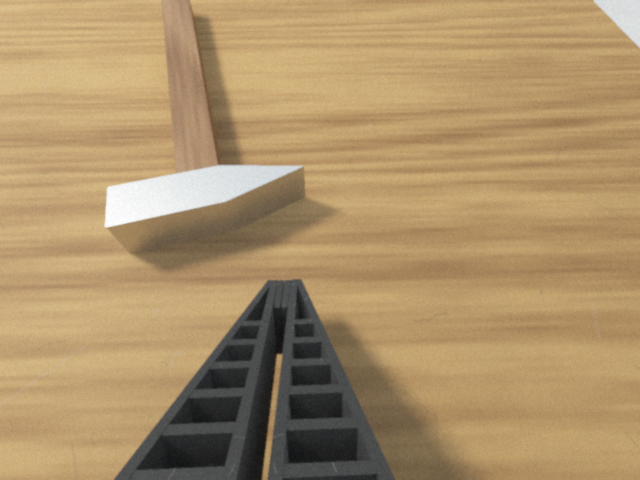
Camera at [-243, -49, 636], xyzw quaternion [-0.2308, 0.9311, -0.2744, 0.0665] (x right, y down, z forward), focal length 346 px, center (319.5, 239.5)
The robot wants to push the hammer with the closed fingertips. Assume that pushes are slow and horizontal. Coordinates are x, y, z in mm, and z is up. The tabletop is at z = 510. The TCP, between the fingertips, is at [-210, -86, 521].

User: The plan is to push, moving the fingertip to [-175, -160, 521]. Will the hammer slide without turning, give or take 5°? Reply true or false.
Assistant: false

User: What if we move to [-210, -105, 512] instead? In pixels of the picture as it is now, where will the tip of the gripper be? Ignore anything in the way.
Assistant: [312, 269]

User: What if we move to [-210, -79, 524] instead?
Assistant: [275, 314]

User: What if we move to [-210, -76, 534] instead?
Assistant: [265, 311]

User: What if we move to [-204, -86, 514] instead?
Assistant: [273, 301]
